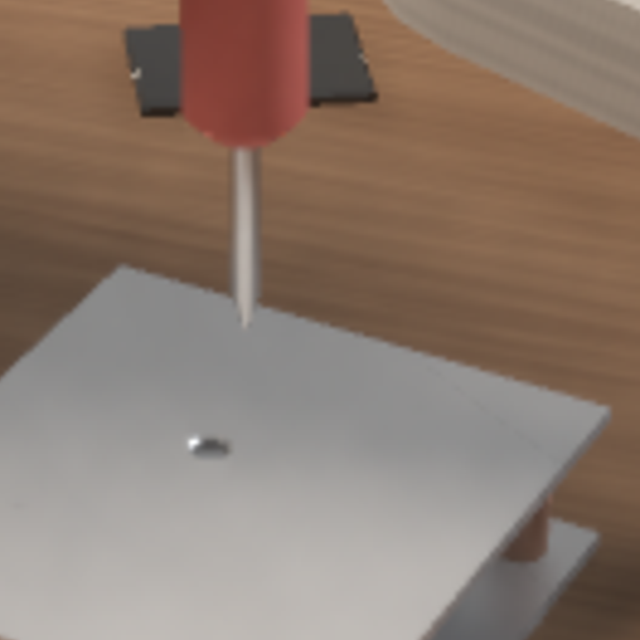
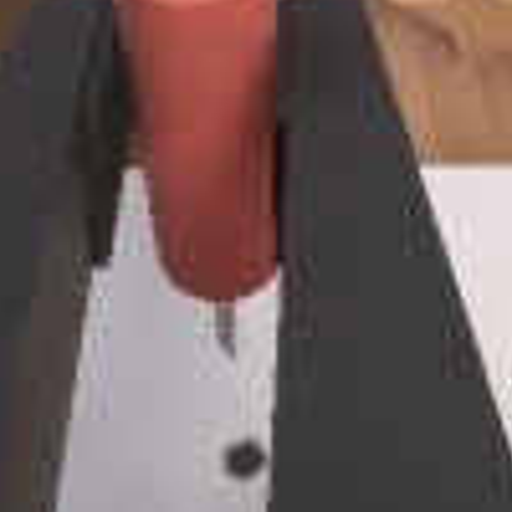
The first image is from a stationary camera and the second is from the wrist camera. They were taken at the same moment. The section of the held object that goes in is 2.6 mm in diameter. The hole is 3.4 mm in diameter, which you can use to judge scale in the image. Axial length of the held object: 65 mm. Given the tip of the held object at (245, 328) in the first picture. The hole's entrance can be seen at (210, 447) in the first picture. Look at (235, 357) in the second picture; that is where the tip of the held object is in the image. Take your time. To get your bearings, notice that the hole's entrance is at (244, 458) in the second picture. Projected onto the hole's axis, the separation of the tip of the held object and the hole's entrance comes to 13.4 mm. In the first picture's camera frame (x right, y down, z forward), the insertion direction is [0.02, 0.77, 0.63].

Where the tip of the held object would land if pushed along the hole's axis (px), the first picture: (243, 456)
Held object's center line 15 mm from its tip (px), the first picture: (244, 178)
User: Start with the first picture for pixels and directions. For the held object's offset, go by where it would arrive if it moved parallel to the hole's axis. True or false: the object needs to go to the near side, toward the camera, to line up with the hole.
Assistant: False
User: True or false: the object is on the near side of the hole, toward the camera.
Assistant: True
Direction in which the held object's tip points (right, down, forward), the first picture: [0.04, 0.77, 0.64]
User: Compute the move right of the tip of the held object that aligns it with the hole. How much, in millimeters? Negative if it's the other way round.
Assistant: -3.0
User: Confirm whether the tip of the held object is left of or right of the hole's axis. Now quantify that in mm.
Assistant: 3.0 mm right
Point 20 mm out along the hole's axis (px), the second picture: (229, 361)
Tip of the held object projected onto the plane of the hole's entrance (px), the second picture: (244, 421)
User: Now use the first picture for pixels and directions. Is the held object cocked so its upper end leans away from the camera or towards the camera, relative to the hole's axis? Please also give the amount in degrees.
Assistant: 0.8 deg towards
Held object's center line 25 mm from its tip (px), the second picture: (220, 219)
